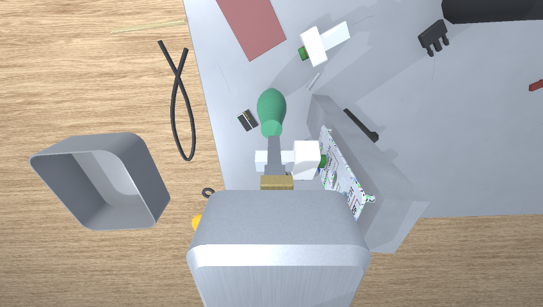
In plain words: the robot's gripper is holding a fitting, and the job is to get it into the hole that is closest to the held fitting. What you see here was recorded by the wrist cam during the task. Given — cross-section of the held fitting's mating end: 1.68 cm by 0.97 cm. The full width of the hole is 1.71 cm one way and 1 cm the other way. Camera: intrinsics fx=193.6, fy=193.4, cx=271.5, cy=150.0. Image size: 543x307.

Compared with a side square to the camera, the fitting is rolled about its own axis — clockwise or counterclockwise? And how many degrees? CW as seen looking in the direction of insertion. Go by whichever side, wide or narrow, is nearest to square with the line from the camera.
Counterclockwise, 29.0°
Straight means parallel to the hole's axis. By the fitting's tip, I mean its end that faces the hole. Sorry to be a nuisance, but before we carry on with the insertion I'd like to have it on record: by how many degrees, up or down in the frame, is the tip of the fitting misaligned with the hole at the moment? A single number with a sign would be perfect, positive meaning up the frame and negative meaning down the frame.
+4.6°
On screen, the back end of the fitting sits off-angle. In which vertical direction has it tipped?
Down
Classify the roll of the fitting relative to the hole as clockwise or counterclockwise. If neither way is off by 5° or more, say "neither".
Clockwise
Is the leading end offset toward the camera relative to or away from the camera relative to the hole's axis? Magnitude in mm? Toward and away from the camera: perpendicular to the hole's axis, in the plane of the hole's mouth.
Hard to tell from this view: somewhere between 0.0 mm and 12.0 mm away. A closer look or another angle would help.
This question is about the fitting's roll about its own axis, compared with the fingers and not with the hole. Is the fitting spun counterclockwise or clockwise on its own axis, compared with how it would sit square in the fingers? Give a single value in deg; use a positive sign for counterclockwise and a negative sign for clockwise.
-27.1
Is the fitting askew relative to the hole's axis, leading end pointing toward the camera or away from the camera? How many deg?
Toward, 3.0°
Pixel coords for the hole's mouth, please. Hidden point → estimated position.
(326, 163)
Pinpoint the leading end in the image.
(324, 161)
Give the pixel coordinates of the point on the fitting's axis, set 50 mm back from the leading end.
(271, 161)
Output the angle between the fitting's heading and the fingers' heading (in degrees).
90.0°
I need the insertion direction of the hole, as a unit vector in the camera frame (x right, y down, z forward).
[1.00, 0.08, 0.05]
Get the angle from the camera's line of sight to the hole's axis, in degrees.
71.3°
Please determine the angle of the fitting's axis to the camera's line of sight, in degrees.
74.9°
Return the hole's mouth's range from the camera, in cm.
18.9 cm
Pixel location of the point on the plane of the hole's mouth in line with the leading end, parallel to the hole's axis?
(325, 161)
